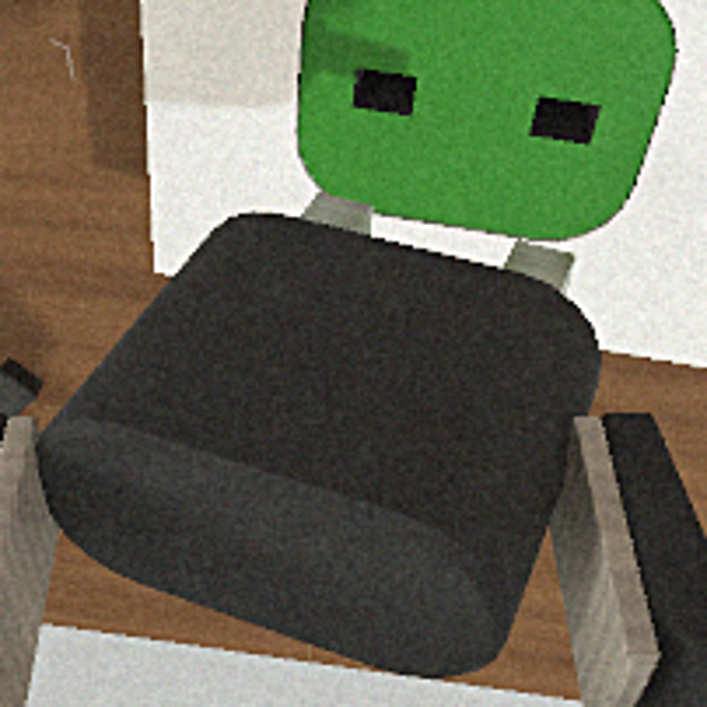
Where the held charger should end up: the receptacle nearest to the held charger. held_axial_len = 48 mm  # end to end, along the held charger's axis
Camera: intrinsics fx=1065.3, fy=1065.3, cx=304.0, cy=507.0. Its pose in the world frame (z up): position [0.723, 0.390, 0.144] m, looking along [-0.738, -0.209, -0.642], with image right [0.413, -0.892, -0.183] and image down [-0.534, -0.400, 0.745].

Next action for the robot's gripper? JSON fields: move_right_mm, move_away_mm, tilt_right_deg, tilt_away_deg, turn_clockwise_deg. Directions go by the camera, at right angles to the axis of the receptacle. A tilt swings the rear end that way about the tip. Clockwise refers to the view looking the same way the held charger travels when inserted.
{"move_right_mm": 1.1, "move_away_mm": -0.9, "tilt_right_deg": 12, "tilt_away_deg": 1, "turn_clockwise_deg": 4}
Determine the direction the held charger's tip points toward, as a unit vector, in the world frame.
[0.07, -0.20, -0.98]
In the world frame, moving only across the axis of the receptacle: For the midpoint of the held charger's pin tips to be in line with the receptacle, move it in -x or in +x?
+x
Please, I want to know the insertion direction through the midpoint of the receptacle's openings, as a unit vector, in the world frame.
[0.00, 0.00, -1.00]
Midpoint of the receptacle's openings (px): [473, 106]
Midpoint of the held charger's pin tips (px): [442, 235]
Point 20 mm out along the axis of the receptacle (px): [458, 198]
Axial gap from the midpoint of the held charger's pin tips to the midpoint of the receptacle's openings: 26 mm
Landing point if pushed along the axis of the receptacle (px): [464, 111]
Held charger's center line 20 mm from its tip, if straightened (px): [421, 359]
